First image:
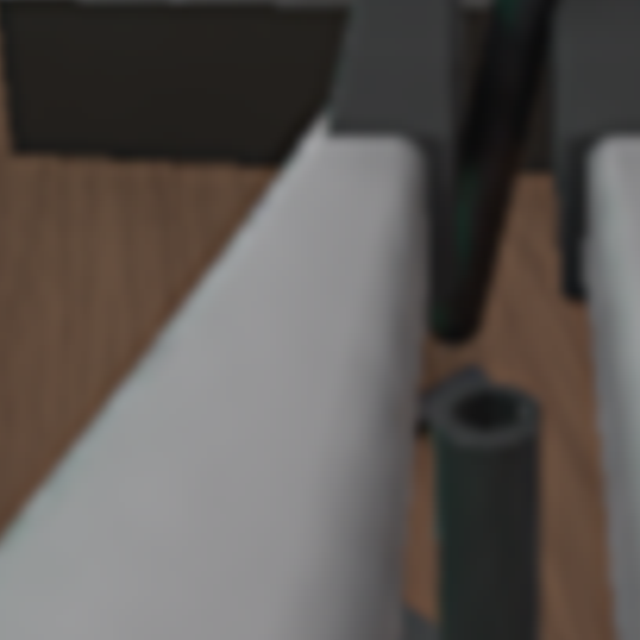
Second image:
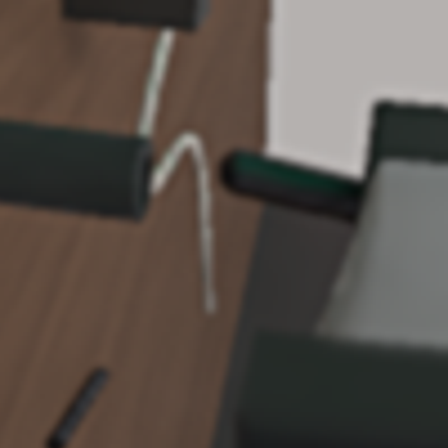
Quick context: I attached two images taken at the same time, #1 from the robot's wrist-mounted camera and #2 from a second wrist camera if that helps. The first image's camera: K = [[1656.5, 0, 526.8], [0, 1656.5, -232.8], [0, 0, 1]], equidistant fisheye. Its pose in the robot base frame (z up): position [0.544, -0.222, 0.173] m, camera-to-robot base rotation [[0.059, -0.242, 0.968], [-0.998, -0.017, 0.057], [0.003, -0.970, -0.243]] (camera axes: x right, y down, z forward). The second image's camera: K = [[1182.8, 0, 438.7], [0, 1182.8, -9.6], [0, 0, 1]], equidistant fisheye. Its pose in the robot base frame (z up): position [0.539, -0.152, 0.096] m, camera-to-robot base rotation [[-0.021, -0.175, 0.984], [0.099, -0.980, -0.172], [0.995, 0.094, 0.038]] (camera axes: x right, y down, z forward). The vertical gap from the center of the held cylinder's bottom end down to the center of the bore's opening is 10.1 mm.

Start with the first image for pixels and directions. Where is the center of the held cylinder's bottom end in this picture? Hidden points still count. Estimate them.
(447, 343)

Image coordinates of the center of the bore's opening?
(486, 410)

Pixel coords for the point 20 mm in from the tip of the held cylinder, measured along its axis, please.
(487, 170)

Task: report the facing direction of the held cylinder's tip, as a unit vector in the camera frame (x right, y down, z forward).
[-0.21, 0.97, 0.11]

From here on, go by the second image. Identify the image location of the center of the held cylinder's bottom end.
(217, 166)

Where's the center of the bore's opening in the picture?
(146, 179)

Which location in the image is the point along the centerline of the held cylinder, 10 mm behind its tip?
(289, 184)

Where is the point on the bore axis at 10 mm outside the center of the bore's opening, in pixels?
(217, 187)

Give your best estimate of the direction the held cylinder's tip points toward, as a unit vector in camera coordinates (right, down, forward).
[-0.94, -0.26, -0.21]

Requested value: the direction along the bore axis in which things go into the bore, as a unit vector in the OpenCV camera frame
[-0.99, -0.09, -0.04]

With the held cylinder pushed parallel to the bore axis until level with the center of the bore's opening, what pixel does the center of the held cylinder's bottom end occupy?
(144, 158)

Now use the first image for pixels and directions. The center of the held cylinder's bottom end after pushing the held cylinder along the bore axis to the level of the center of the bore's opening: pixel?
(449, 420)

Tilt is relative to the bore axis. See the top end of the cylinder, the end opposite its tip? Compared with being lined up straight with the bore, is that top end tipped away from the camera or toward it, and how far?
Away from the camera, 7.3 degrees.

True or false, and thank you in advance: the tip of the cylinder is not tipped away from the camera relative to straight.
True

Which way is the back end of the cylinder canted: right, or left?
It's canted right.
